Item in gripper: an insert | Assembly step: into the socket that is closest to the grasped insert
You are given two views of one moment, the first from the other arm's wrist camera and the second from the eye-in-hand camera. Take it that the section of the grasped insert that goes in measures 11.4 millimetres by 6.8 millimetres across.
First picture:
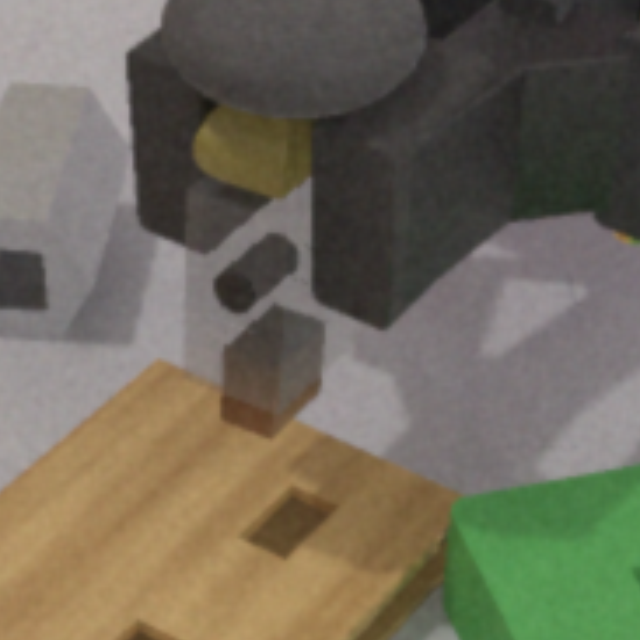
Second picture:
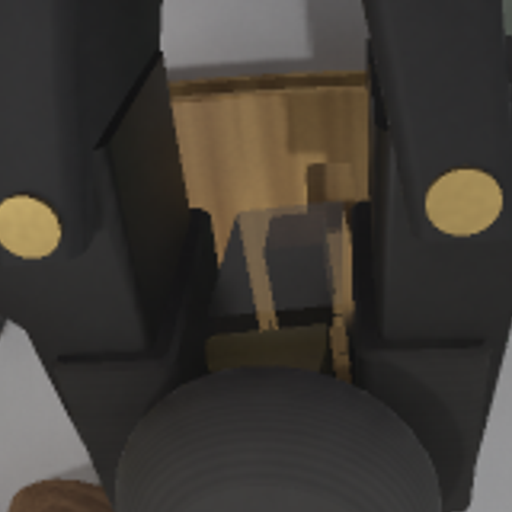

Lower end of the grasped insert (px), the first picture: [270, 408]
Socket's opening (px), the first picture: [288, 521]
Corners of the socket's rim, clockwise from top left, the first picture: [237, 536], [291, 484], [339, 506], [285, 560]
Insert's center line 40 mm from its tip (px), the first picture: [290, 83]
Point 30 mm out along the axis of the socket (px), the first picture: [291, 319]
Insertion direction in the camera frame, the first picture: [-0.02, 0.66, 0.75]
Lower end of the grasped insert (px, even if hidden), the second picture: [304, 251]
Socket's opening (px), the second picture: [330, 198]
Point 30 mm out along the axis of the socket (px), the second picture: [327, 323]
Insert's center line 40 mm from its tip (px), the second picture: [282, 466]
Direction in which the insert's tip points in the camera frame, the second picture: [-0.04, -0.60, 0.80]
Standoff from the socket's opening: 15.6 mm
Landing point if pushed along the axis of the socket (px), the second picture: [308, 195]
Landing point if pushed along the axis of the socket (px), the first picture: [270, 507]

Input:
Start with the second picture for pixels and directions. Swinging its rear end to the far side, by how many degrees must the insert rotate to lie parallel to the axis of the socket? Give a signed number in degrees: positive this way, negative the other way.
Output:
+5.2

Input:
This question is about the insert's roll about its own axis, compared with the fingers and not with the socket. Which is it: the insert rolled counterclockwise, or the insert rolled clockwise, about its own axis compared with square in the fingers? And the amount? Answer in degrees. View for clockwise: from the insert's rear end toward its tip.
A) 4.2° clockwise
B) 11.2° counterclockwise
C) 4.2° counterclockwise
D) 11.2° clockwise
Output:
C

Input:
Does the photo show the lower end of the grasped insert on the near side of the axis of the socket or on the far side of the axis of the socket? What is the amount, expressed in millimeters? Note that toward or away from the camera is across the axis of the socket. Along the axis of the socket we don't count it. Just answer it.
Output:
Near side, 0.4 mm

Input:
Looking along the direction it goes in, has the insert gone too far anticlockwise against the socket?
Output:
Yes

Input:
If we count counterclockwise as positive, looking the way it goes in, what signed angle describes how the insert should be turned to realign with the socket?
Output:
-4.2°
